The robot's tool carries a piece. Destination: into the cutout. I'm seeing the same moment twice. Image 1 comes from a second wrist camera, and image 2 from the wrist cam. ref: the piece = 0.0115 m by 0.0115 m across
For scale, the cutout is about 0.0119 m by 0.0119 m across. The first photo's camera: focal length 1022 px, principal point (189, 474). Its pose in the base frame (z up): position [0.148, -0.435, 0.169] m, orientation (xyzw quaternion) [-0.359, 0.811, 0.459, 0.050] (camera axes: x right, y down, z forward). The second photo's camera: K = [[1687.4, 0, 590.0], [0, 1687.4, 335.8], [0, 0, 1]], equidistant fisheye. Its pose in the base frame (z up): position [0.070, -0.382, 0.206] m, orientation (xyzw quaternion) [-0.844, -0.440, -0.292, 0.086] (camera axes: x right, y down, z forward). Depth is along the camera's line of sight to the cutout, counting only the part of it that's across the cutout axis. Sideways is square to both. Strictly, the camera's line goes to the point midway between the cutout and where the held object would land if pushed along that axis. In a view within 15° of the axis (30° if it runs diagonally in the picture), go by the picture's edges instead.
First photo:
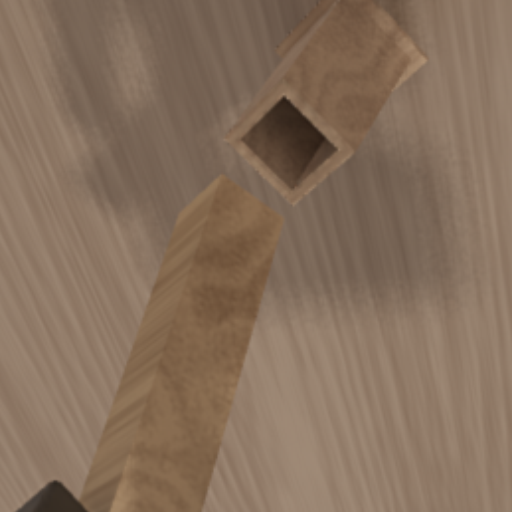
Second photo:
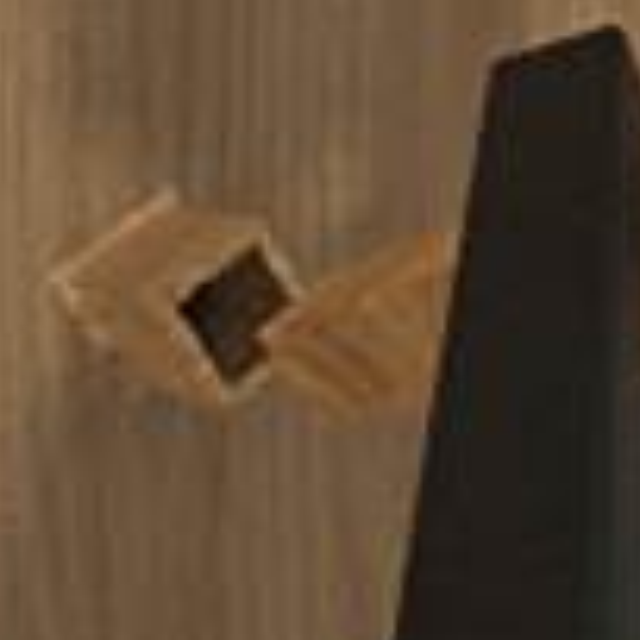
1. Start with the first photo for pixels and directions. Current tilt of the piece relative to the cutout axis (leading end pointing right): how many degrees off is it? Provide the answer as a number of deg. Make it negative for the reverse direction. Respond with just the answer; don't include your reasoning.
-13

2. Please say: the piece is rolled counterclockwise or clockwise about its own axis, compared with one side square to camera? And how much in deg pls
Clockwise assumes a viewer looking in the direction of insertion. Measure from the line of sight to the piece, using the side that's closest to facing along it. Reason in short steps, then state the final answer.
Across its leading end, its midline runs from (205, 193) to (258, 230)
Square to the camera, that would run from (200, 201) to (263, 222)
So it's rolled about 23° clockwise
=> clockwise, 23 degrees

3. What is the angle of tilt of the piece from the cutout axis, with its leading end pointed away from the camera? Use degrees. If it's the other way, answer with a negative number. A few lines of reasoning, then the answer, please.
If it were straight, the piece would be seen about 42° from end-on
It's seen about 47° from end-on
Its back end leans 47 - 42 = 5° farther from the camera, so its leading end points closer to the camera
=> -5
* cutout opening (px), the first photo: (287, 146)
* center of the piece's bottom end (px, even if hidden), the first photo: (232, 211)
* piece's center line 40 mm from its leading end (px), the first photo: (161, 435)
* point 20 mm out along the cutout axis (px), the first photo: (239, 217)
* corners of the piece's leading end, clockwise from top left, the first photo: (187, 210), (224, 175), (278, 213), (239, 245)
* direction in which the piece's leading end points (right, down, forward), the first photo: [0.25, -0.84, 0.47]
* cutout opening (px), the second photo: (244, 317)
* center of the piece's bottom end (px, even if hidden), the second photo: (328, 345)
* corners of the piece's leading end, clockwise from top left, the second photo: (264, 335), (336, 278), (392, 355), (321, 413)
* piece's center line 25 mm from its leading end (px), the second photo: (423, 320)
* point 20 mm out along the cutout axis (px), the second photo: (321, 337)
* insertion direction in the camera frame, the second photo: [-0.57, -0.11, 0.81]
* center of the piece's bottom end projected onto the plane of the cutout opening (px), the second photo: (252, 325)
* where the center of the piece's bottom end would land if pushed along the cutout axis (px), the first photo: (280, 141)
